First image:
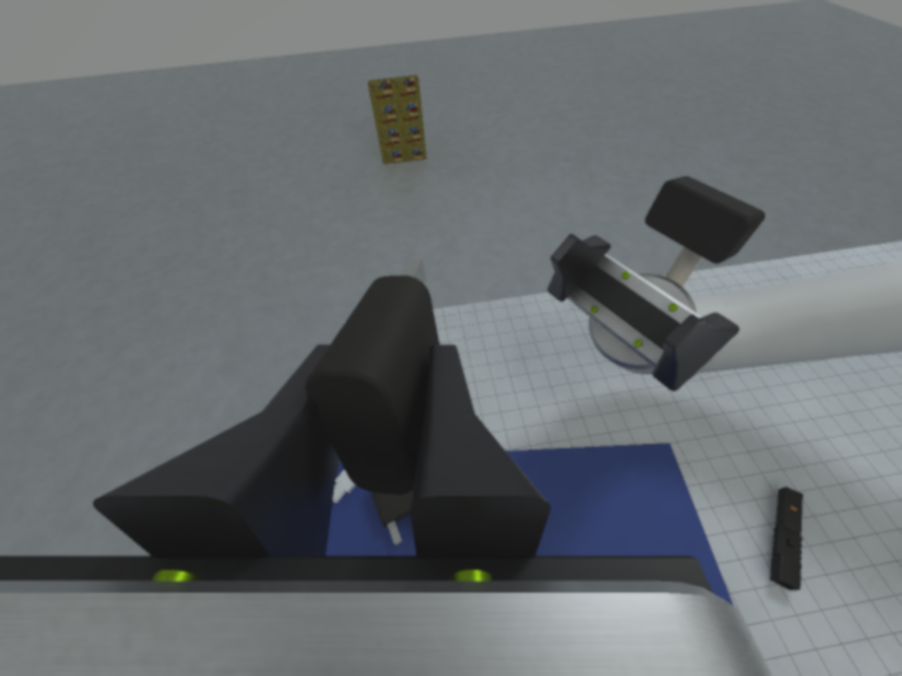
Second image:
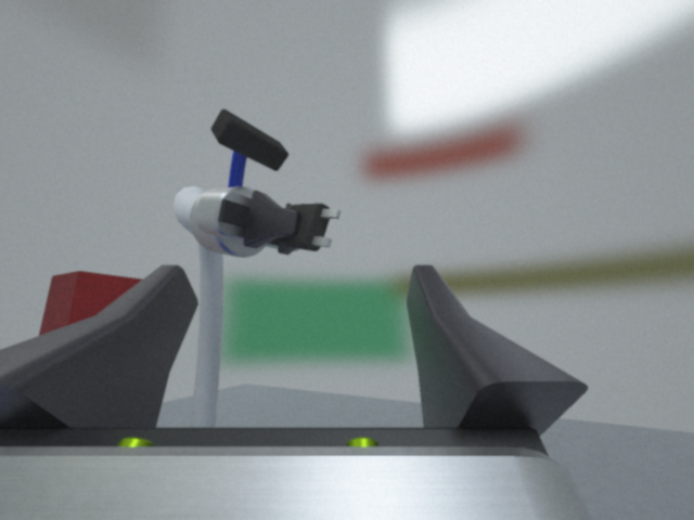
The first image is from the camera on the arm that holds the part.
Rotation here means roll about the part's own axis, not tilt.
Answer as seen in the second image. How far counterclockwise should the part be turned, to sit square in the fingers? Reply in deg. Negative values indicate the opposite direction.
8
